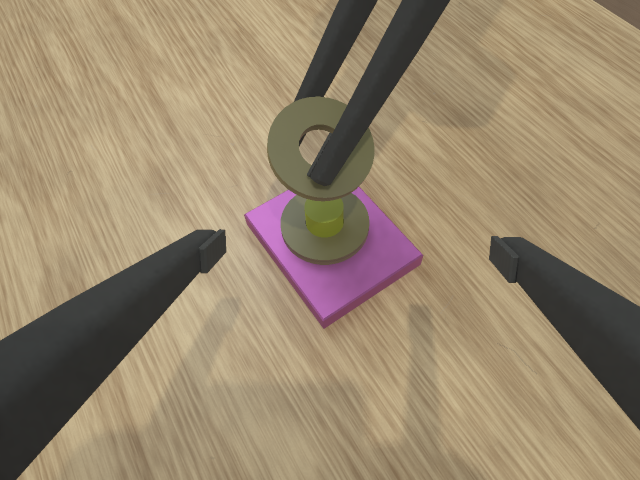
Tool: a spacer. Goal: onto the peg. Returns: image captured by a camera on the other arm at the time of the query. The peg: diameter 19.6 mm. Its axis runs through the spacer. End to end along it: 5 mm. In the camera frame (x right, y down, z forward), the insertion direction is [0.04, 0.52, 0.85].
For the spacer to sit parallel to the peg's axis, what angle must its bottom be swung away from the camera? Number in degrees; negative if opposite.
-19
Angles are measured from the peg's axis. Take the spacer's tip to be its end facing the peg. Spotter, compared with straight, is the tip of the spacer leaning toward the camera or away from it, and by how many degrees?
Away from the camera, 19°
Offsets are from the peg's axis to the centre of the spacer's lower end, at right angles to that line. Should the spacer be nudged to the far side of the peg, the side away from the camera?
No
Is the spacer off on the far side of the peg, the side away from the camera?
Yes
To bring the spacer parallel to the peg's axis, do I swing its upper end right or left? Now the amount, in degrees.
11° left
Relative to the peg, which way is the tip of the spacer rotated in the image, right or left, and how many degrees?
Left, 11 degrees
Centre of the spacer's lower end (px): [320, 150]
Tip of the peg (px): [323, 206]
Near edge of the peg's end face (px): [324, 222]
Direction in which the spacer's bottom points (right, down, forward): [-0.16, 0.22, 0.96]
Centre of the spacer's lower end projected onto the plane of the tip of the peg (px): [322, 200]
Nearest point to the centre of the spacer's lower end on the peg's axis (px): [321, 157]
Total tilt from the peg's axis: 22°
